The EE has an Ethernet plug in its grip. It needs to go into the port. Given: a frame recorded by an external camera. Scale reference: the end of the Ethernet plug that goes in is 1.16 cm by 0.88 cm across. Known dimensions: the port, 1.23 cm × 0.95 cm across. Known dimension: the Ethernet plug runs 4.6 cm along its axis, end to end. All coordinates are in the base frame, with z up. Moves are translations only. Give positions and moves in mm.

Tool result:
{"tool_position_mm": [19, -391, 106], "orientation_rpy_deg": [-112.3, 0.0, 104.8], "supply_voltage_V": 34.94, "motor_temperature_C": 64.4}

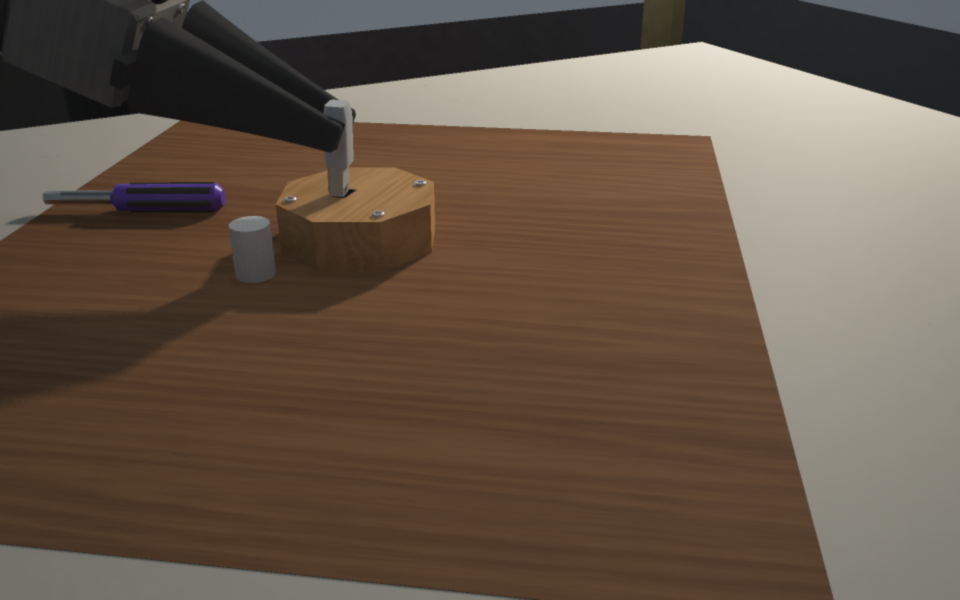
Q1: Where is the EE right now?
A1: [19, -391, 106]
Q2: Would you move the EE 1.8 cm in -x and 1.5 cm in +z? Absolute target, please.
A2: [1, -391, 121]
